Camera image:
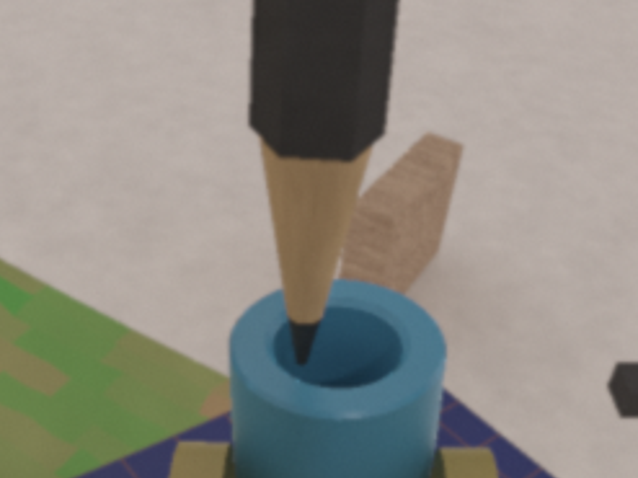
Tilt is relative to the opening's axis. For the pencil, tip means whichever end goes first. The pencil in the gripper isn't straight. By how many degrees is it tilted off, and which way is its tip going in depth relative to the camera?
2°, tip away from the camera
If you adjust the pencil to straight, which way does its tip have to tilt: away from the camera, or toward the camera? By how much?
Toward the camera, 2 degrees
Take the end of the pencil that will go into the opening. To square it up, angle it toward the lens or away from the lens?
Toward the lens
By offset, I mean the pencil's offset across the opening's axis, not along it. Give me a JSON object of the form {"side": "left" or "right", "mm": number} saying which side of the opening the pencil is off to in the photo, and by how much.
{"side": "left", "mm": 3.1}
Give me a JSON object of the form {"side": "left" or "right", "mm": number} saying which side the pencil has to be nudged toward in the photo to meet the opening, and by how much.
{"side": "right", "mm": 3.1}
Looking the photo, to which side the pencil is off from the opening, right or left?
Left
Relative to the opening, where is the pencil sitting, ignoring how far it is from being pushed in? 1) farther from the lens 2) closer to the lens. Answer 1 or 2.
2
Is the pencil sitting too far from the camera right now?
No
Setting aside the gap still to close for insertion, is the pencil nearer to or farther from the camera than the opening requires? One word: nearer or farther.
nearer
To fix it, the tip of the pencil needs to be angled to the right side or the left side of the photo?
It needs to be angled to the right side.
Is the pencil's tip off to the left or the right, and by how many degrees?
The left, 3°
